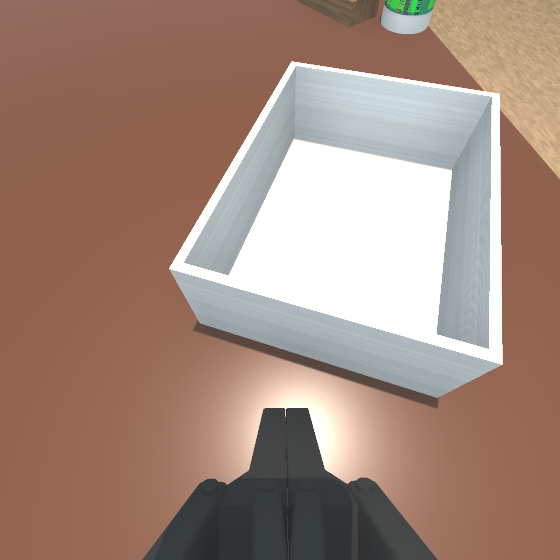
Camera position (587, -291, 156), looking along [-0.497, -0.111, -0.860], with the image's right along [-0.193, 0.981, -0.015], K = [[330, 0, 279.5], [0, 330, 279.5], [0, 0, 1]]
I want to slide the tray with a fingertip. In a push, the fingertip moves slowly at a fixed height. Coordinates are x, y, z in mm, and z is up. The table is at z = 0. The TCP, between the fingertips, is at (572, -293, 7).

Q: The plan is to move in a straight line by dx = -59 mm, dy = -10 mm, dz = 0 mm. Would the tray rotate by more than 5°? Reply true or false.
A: true

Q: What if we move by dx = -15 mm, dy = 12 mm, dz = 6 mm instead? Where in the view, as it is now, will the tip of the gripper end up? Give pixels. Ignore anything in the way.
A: (321, 400)
